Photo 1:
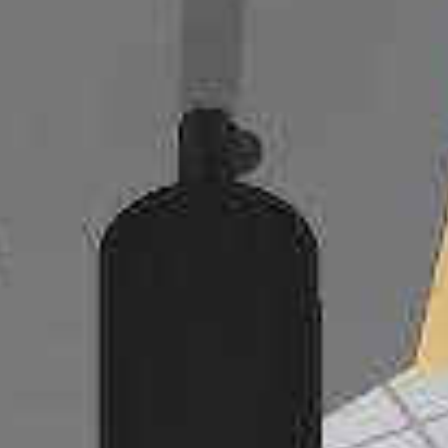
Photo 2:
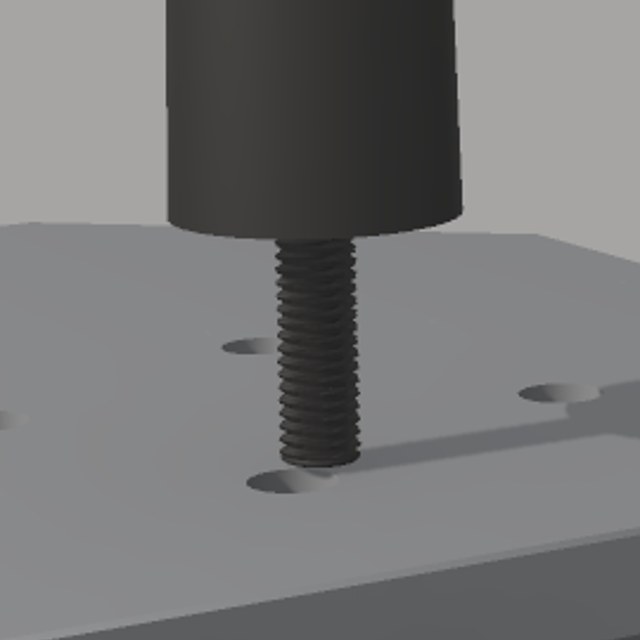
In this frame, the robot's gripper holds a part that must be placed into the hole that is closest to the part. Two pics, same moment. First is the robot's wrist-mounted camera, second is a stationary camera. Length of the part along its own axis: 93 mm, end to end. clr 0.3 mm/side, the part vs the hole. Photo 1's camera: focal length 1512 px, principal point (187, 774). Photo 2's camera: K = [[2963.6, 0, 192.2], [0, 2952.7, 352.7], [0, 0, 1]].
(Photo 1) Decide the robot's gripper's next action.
Shift the part 2.4 mm right and 3.6 mm away from the camera. Then guide it straight in.
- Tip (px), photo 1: (206, 129)
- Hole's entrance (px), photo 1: (230, 152)
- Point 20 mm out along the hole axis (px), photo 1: (233, 305)
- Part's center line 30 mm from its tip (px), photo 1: (209, 366)
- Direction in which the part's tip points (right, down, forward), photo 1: [0.00, -0.90, 0.43]
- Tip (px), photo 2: (320, 458)
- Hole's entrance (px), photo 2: (292, 481)
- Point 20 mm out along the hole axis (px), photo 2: (282, 205)
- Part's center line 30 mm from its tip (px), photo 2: (310, 46)
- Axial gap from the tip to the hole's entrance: 0.6 mm
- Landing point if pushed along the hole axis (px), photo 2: (320, 466)
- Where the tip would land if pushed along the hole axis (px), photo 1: (206, 124)

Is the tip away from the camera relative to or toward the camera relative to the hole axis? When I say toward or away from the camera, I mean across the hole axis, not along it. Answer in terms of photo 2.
Away

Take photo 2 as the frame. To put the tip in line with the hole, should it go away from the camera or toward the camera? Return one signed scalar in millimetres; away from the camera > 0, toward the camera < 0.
-3.8
